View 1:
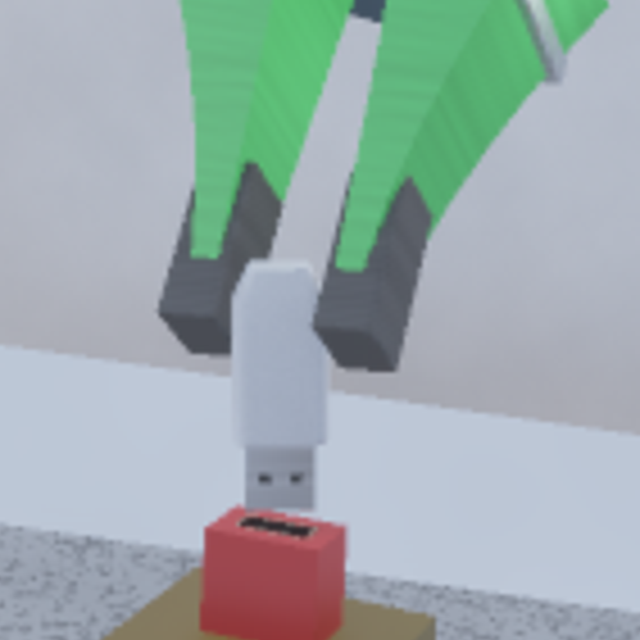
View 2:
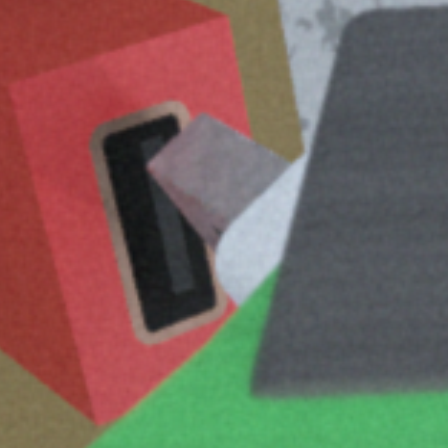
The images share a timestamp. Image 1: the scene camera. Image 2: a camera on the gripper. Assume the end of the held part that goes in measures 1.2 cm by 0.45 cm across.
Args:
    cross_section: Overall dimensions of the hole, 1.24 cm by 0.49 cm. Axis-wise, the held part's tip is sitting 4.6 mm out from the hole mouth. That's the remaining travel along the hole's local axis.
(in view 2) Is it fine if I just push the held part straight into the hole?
Not yet. Swing the held part's rear end 3 degrees up in the image and 2 degrees closer to the camera, pivoting on its leading end. Twist it 26 degrees clockwise, as seen from its rear end. Shift the held part 2.7 mm down in the image and 0.7 mm closer to the camera. Then push it straight in.
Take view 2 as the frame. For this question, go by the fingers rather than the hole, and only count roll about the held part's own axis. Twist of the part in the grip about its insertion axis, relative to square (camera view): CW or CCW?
CCW
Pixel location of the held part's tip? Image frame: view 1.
(280, 507)
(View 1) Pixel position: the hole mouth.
(276, 527)
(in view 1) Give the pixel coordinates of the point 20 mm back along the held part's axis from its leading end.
(280, 393)
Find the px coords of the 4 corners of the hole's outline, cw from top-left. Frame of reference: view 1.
(237, 524), (249, 516), (315, 529), (304, 537)
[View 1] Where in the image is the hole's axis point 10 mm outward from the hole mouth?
(279, 471)
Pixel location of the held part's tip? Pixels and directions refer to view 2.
(230, 210)
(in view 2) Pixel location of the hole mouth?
(161, 225)
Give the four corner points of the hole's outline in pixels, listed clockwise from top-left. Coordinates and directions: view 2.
(99, 136), (176, 110), (218, 306), (146, 335)
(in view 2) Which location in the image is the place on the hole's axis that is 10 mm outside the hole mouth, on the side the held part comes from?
(246, 275)
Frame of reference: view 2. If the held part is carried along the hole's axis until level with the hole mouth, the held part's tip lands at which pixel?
(192, 190)
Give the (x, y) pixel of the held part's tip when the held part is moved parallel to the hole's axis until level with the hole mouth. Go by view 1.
(279, 532)
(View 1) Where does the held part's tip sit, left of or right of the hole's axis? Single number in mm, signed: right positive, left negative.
0.4
